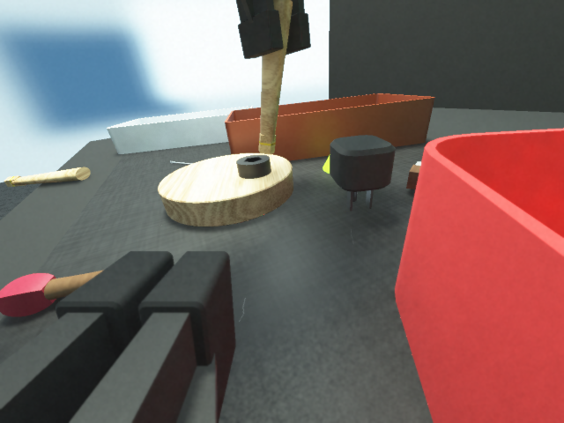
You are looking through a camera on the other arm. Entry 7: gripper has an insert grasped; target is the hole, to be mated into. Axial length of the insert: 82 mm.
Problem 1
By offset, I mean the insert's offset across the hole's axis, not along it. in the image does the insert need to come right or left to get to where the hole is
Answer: left
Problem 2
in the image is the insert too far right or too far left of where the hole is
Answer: too far right
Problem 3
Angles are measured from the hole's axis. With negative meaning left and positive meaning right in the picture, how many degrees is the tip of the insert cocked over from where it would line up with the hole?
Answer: -12°
